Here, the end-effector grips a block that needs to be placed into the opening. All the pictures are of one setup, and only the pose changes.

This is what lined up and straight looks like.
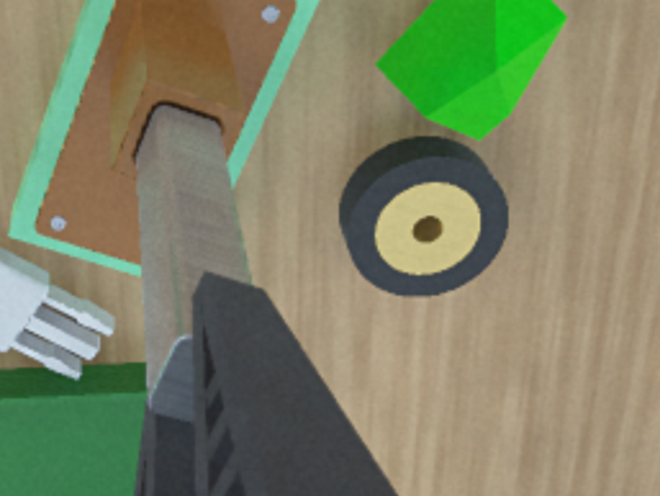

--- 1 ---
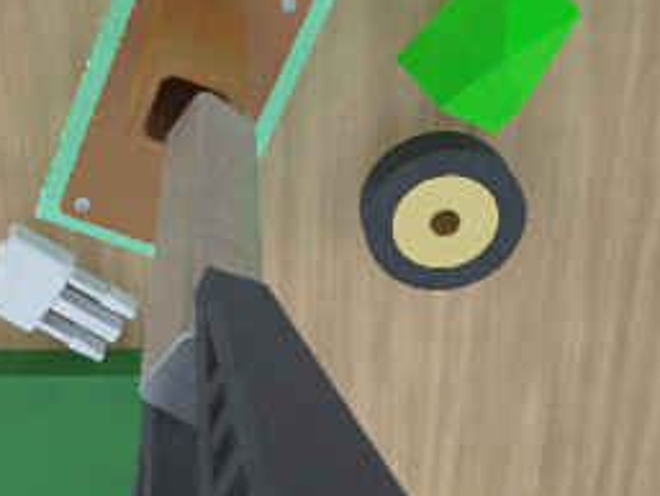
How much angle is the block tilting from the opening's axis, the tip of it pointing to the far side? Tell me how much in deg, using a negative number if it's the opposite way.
-3.2
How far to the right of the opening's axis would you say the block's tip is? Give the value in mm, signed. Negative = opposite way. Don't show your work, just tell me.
5.2
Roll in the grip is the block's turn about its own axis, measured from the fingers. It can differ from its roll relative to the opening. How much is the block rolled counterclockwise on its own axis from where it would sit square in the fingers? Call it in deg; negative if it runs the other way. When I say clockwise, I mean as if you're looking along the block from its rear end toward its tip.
-12.4
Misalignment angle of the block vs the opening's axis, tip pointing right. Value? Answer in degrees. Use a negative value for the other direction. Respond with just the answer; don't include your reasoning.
1.3
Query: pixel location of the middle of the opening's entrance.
(185, 117)
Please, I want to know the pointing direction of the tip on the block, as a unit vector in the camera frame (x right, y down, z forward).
[0.09, -0.54, 0.84]

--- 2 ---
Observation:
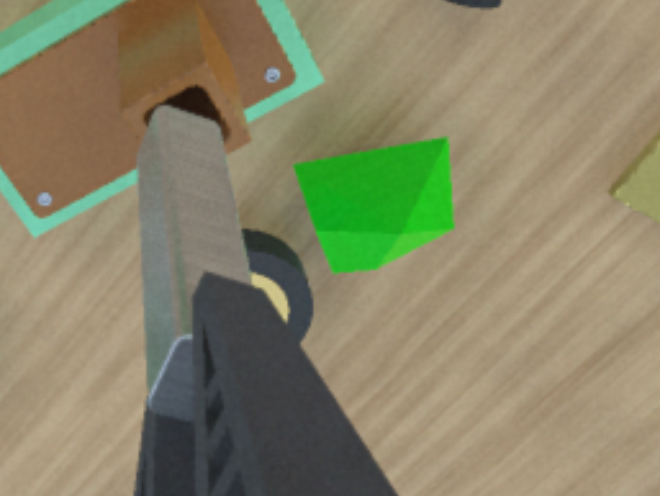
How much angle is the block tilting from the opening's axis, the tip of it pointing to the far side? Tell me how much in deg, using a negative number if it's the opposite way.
0.0
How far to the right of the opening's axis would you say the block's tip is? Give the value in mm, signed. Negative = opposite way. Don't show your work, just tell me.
-2.3
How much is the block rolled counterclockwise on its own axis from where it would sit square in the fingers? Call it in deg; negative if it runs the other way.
0.0
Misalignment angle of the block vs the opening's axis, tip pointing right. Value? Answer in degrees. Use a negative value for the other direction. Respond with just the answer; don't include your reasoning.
0.0
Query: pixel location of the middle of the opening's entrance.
(186, 126)
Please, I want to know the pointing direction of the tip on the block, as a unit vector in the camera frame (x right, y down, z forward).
[0.00, -0.51, 0.86]

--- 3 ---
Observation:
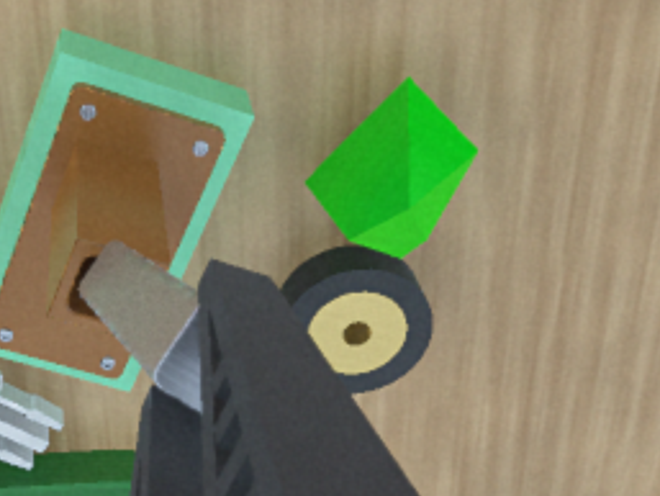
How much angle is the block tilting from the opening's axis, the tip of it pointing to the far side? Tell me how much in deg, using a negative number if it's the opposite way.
23.3
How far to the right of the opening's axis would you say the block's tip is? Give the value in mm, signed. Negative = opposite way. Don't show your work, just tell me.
2.8
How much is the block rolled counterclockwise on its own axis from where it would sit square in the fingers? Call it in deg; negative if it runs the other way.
-17.0
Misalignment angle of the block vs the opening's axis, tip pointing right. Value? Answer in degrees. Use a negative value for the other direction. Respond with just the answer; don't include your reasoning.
-8.8
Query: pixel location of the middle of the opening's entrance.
(107, 292)
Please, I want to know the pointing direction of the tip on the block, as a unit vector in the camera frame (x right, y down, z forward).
[-0.16, -0.13, 0.98]

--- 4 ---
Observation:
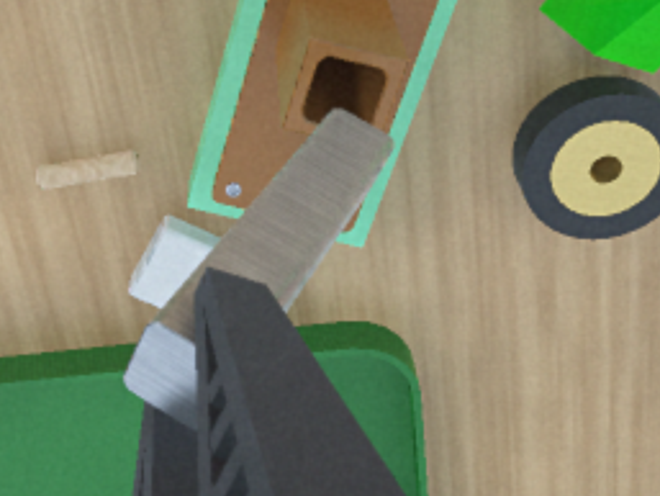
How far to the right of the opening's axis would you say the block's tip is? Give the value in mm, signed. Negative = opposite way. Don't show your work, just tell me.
-0.9
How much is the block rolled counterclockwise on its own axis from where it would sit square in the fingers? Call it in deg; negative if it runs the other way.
-2.3
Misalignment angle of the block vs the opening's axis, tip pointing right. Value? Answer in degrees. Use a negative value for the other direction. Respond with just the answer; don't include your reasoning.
21.1
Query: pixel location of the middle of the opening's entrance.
(344, 95)
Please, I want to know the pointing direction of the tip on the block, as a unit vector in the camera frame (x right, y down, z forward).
[0.46, -0.47, 0.75]
